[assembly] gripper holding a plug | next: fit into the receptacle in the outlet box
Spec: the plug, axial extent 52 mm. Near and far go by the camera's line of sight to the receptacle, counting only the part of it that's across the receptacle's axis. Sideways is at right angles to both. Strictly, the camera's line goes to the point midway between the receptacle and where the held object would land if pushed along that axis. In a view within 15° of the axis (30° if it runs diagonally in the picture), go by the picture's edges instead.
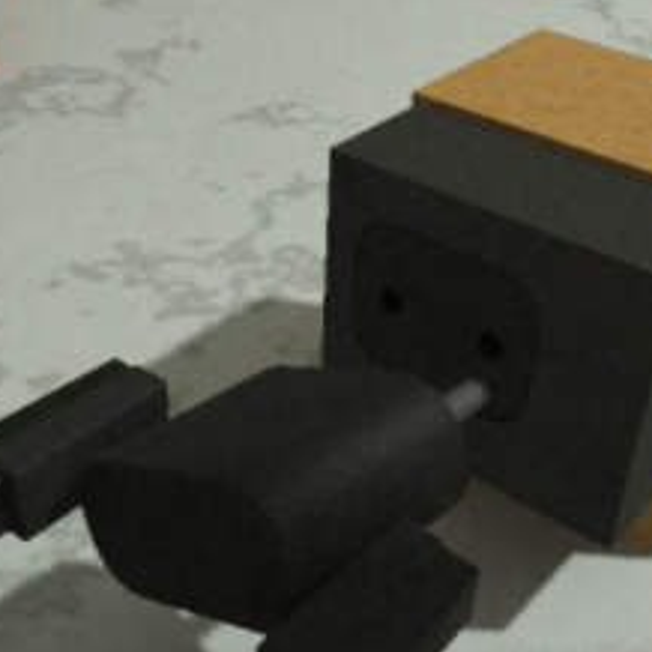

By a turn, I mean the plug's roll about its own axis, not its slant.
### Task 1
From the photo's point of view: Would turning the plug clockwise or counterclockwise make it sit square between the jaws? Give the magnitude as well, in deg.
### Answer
clockwise, 24°

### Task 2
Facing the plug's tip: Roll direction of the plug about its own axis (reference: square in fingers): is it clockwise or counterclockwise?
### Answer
clockwise
